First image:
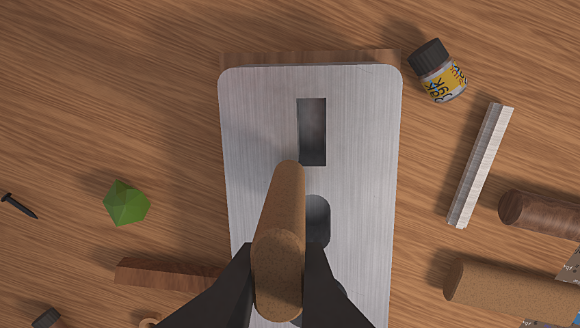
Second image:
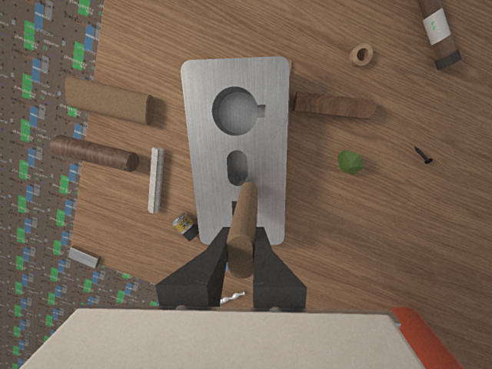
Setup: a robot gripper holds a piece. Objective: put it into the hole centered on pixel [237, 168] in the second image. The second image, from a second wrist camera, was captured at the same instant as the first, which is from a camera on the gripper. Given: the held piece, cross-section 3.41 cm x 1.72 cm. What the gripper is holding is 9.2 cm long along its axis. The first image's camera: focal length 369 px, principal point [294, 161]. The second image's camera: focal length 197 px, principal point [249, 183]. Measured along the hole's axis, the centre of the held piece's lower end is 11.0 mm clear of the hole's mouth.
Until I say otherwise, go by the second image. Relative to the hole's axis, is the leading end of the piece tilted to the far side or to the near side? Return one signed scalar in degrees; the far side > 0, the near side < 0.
-3
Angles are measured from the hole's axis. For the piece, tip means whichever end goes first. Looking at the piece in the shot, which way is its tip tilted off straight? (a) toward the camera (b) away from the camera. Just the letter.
a
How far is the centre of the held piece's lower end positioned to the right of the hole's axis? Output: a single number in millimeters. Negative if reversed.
19
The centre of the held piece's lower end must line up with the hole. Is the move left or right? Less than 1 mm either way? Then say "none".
left
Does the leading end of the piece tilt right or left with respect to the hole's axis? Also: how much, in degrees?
0°
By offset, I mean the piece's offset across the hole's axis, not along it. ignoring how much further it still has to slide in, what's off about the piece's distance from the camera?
it's too far
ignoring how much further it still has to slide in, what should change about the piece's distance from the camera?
make it closer
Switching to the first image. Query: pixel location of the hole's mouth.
[312, 223]
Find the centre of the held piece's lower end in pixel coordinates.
[289, 188]
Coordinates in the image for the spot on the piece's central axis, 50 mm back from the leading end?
[285, 225]
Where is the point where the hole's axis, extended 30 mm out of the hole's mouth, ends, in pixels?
[312, 249]
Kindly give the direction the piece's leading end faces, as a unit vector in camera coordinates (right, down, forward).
[0.03, -0.24, 0.97]
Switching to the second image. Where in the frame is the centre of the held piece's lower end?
[249, 196]
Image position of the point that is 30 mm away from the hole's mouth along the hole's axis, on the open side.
[234, 176]
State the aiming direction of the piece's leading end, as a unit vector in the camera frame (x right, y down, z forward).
[0.06, -0.35, 0.94]
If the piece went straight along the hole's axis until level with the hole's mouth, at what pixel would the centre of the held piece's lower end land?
[249, 193]
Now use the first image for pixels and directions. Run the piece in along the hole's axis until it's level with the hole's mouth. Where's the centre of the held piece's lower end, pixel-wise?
[290, 181]
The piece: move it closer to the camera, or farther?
Farther
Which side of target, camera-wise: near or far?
Near.
